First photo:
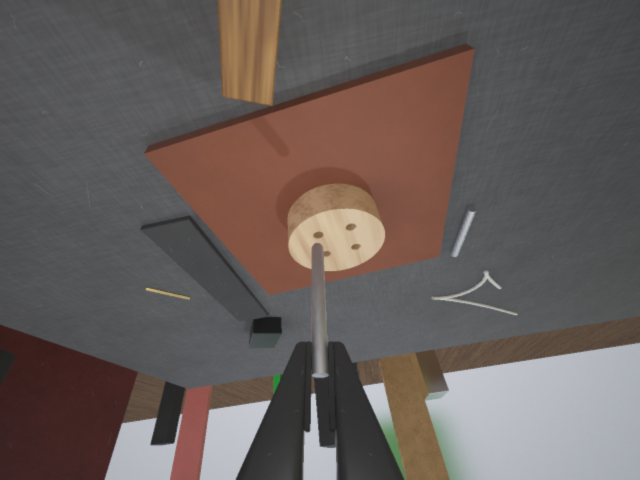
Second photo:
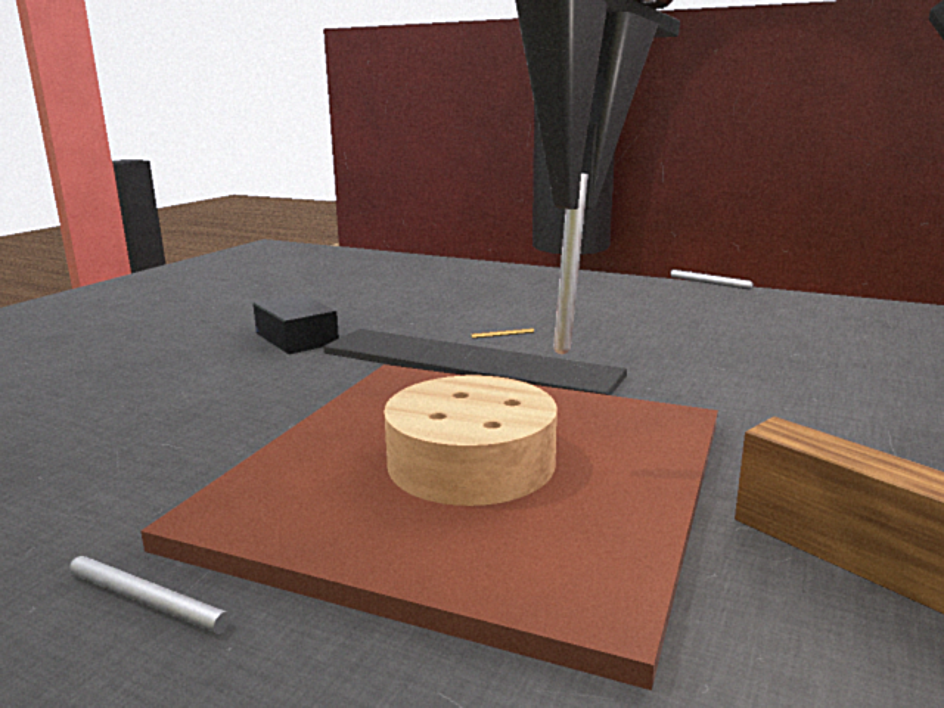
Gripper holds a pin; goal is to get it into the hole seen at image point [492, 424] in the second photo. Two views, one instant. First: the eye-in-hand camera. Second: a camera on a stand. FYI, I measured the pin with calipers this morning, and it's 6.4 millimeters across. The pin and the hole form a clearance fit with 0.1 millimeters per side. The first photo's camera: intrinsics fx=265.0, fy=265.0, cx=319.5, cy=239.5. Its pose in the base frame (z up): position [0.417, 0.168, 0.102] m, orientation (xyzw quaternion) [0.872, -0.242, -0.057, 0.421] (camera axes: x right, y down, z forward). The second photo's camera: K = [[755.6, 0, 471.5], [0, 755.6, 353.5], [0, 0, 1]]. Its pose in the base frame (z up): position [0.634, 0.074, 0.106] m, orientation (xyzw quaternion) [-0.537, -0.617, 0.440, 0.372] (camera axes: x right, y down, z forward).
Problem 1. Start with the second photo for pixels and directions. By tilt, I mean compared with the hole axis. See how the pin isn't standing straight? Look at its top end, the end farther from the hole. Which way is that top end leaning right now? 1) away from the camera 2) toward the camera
1

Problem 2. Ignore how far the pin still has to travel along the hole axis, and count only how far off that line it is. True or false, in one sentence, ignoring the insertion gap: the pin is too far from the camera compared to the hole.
True, it is too far from the camera.

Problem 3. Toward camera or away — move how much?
12.4 mm toward the camera.

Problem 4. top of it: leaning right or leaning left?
right
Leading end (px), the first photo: (317, 244)
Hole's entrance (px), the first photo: (351, 227)
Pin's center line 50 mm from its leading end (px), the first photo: (319, 337)
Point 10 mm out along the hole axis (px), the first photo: (354, 239)
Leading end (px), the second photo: (561, 353)
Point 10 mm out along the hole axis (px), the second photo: (491, 398)
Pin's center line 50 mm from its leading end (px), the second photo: (574, 215)
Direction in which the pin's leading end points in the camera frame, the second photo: [-0.06, 0.96, 0.29]
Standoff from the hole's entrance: 23.0 mm
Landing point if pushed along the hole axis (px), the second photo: (559, 411)
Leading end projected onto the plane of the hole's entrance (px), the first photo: (313, 214)

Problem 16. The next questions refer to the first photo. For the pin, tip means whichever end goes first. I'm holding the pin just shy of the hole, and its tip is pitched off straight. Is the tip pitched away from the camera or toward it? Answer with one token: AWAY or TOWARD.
AWAY

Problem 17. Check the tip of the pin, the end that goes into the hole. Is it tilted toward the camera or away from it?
Away from it
